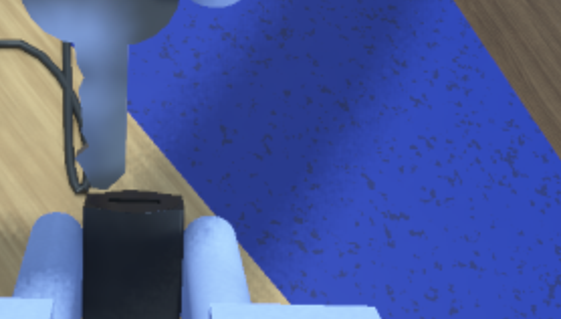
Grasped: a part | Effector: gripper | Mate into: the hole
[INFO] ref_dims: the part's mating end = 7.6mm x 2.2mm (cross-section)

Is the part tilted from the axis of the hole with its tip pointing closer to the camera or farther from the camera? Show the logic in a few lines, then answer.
If it were straight, the part would be seen about 76° from end-on
It's seen about 58° from end-on
Its tail end leans 76 - 58 = 18° closer to the camera, so its tip points farther from the camera
Answer: farther
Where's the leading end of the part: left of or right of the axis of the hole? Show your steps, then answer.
Tip at [100, 185], hole at [134, 201]
Gap along the axis ≈ 2.1 mm
Pushed straight in, it lands at [100, 198]
Its miss has a component of 33.9 px left
Scale that way ≈ 6.56 px/mm
Offset = 33.9 / 6.56 = 5.2 mm
Answer: left
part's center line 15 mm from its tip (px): [100, 96]
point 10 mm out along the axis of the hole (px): [135, 136]
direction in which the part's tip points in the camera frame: [-0.03, 0.87, 0.50]
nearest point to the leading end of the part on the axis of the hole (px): [134, 187]
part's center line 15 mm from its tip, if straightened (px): [102, 87]
